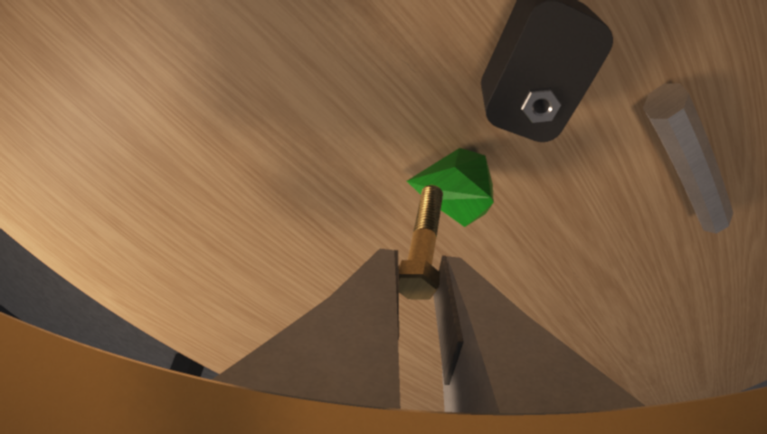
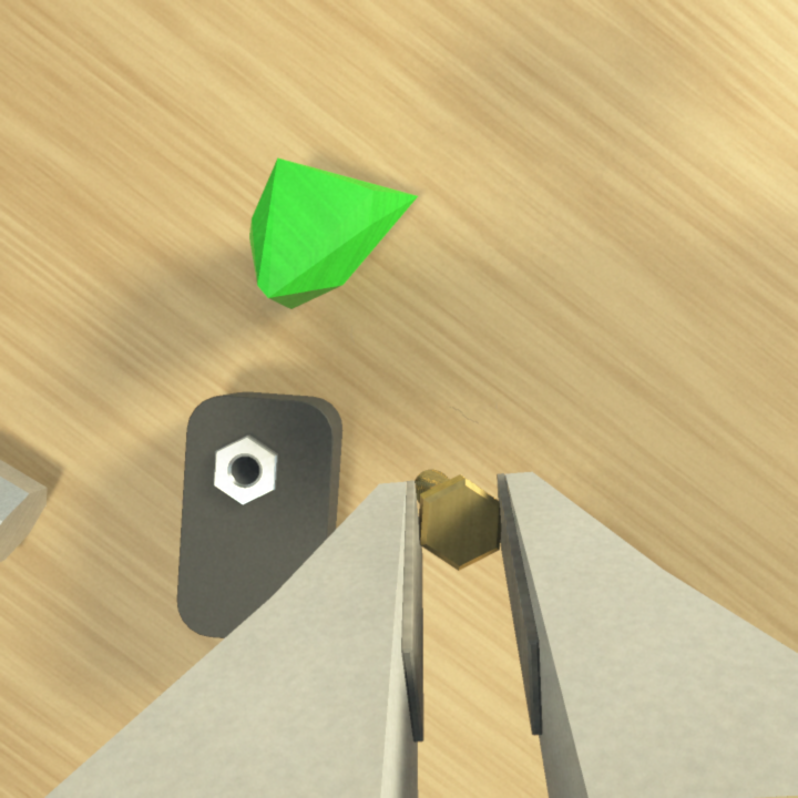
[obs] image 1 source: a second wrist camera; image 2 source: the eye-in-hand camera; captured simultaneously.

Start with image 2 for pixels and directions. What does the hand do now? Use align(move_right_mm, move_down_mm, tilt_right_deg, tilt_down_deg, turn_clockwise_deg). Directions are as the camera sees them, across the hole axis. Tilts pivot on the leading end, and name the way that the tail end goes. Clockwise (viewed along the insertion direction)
align(-41.9, 5.6, -5, 1, 0)
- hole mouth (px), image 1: (541, 107)
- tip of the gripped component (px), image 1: (432, 192)
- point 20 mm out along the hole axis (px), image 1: (552, 135)
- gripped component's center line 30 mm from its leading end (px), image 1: (415, 282)
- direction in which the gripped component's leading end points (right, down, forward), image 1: [0.20, -0.69, 0.69]
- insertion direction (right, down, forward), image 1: [0.11, -0.70, 0.70]
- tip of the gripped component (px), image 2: (431, 487)
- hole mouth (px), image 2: (244, 470)
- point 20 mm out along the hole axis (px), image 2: (224, 484)
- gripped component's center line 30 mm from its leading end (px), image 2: (460, 522)
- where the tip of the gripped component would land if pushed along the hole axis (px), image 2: (424, 447)
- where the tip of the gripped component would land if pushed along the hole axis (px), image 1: (436, 90)

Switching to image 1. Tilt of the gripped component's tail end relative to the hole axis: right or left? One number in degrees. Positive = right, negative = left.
-4.9
